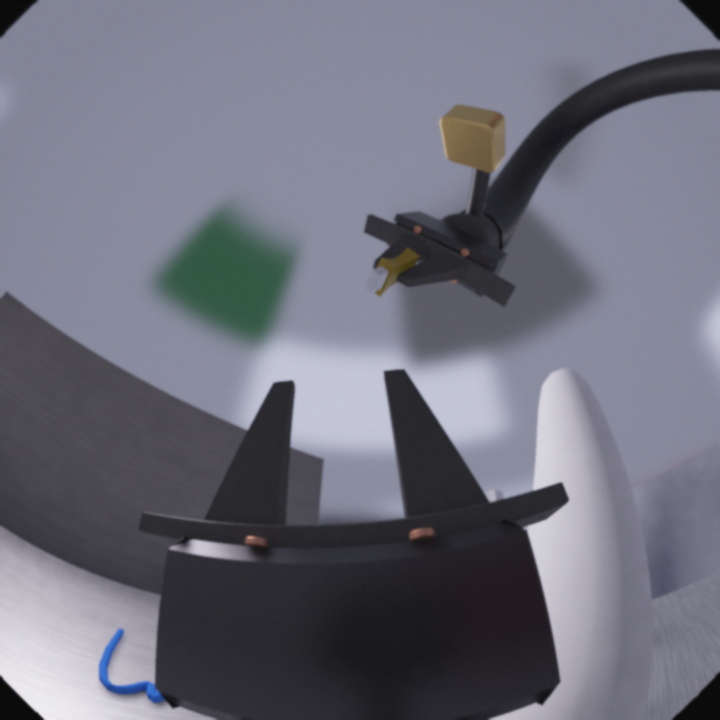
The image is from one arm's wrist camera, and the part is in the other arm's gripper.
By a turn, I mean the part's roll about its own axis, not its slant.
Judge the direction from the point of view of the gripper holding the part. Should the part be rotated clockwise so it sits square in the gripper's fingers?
Yes

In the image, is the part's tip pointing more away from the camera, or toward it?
Toward

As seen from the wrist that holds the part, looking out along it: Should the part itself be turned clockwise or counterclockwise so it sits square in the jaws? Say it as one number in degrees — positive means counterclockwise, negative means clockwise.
-9.7
